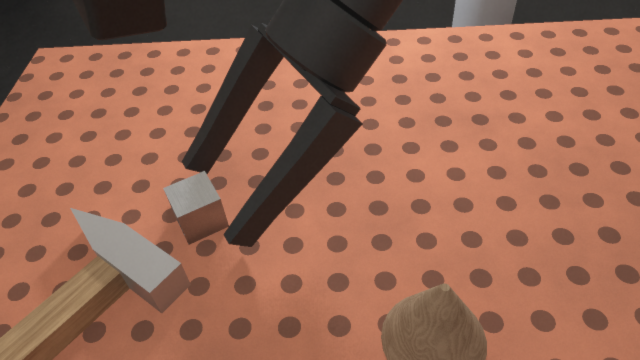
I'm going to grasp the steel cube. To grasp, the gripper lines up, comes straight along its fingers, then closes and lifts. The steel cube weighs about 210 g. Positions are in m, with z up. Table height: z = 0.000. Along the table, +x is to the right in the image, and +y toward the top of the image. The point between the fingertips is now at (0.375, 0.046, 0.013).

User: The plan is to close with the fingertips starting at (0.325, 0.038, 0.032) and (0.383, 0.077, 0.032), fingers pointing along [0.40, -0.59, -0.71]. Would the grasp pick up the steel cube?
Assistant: No.
